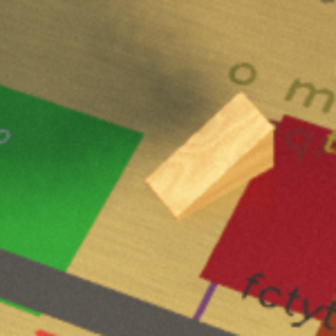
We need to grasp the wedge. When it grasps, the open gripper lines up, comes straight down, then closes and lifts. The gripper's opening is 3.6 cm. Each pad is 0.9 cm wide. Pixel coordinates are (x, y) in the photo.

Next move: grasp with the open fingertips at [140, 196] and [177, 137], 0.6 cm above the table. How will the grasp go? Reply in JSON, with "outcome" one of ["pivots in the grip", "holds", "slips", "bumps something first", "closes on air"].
{"outcome": "slips"}
